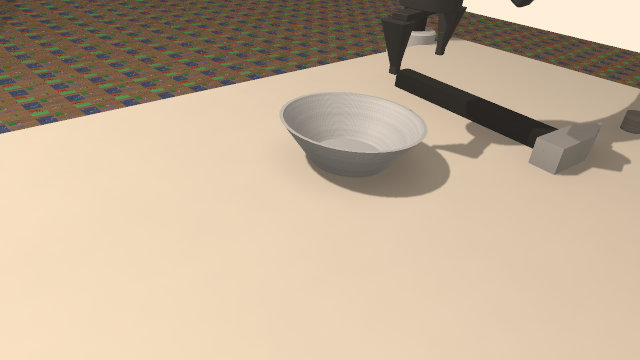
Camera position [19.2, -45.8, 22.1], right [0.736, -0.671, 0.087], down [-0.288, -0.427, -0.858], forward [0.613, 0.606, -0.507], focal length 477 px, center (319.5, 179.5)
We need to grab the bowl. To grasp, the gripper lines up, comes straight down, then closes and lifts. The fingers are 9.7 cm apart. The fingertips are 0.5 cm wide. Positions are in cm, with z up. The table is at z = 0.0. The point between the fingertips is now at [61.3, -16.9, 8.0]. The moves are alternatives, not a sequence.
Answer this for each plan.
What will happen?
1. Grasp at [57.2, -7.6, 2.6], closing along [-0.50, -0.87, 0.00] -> A finger hits the bowl on the way in.
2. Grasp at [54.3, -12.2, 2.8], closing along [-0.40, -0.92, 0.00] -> It swings in the fingers, since they grip too far from its center of mass.
